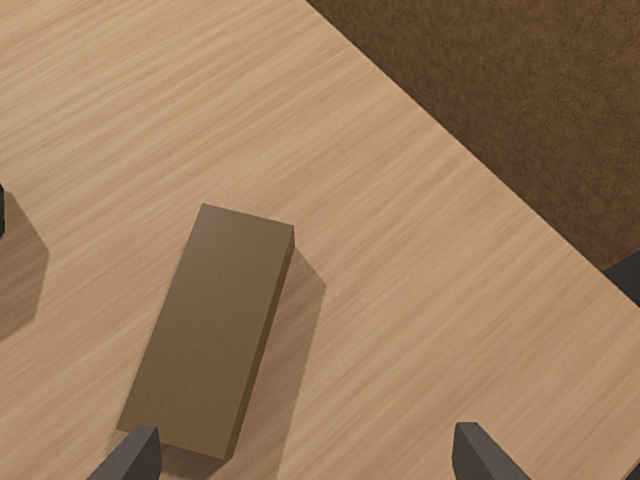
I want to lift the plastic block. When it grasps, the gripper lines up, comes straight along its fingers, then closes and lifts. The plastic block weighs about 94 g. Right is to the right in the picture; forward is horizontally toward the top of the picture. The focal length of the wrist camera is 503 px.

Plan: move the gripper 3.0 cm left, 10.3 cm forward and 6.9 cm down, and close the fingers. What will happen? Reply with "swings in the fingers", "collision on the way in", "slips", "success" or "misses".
misses

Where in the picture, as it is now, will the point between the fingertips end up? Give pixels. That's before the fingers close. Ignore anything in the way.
(241, 184)
